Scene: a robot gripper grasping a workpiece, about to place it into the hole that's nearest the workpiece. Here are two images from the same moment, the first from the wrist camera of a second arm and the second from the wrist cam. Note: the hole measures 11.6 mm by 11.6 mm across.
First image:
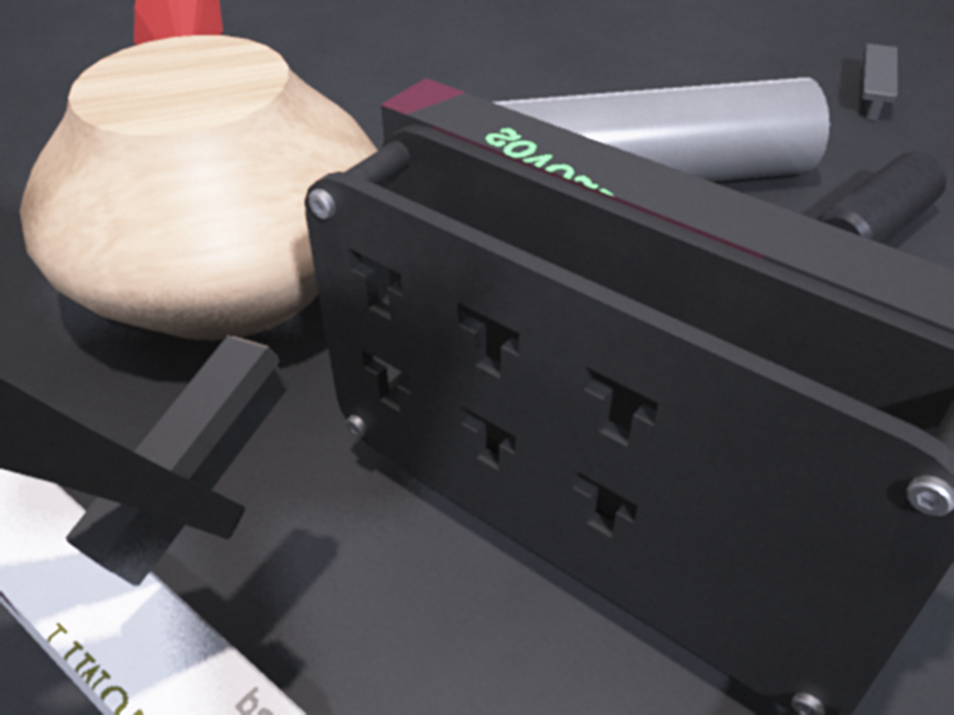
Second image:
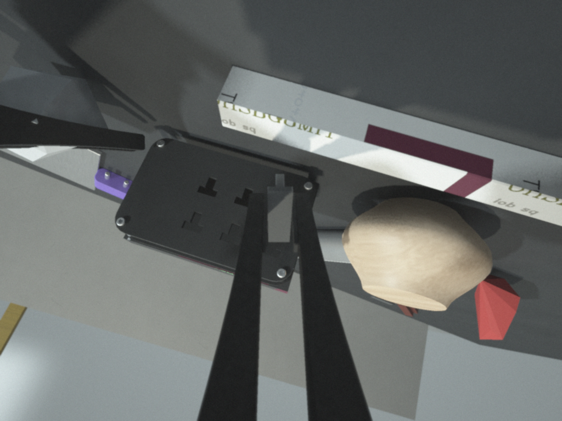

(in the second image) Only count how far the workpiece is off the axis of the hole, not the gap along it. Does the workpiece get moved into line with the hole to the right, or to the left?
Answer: left

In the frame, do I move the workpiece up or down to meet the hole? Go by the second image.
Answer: down

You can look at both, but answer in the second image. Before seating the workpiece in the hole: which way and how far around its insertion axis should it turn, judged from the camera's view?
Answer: clockwise 18°

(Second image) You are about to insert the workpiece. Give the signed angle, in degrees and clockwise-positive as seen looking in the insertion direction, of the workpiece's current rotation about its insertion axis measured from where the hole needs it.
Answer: -18°

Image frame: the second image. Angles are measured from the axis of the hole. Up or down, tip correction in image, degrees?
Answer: Up 18°
